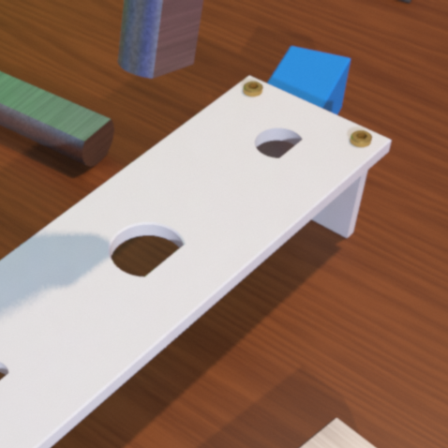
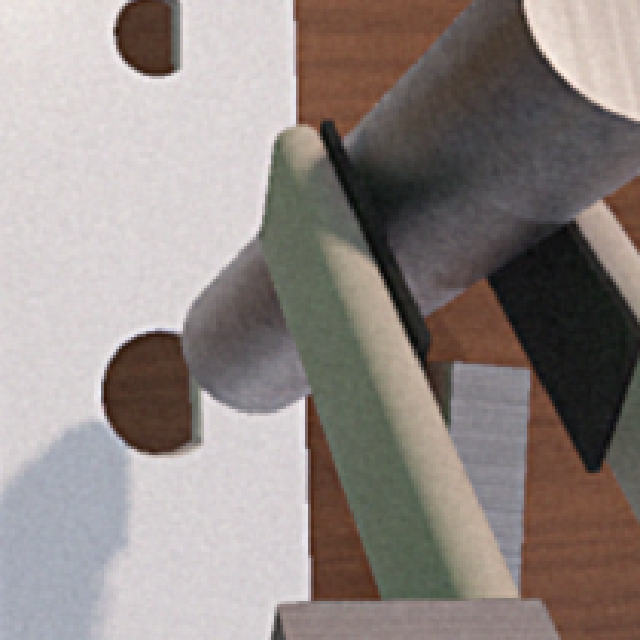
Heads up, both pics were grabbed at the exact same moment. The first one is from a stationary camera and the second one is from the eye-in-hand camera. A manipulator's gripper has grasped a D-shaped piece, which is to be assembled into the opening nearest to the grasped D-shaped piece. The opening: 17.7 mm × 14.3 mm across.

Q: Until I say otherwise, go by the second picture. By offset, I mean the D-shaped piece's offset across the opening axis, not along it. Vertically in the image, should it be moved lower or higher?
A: Lower

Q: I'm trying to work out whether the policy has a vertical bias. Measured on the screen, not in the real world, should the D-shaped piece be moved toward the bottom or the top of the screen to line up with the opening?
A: Bottom

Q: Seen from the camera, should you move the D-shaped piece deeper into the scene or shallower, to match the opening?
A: Deeper

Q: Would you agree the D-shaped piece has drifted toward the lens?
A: Yes

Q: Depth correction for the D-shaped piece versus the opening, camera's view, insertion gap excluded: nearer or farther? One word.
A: farther

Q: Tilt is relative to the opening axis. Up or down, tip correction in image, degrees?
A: Up 15°

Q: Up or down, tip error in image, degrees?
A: Down 15°

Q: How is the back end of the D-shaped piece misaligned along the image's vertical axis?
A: Tilted up

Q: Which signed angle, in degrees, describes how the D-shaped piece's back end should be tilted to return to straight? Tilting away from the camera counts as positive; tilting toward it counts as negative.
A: +5°

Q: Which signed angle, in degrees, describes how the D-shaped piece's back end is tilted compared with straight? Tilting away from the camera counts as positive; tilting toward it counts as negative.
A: -5°

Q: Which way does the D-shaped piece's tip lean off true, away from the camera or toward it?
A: Away
